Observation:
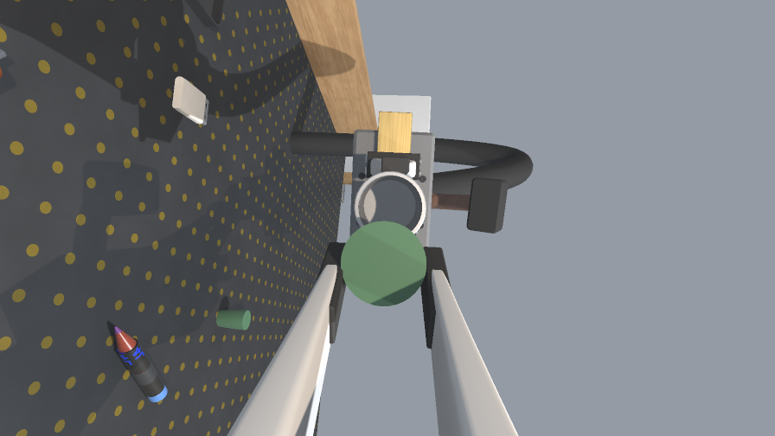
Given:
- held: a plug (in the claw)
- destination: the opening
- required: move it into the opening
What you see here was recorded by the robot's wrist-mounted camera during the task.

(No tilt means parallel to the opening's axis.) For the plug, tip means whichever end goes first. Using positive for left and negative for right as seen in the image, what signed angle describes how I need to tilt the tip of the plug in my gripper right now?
2°
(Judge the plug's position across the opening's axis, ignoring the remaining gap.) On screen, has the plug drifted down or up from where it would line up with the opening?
Down
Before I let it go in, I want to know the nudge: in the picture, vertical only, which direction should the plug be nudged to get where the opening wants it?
Up
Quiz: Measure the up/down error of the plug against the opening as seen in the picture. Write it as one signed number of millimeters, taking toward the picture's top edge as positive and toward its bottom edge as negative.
-15.7 mm
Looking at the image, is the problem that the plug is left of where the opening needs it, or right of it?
It's left of it.
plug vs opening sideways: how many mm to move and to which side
0.9 mm, right
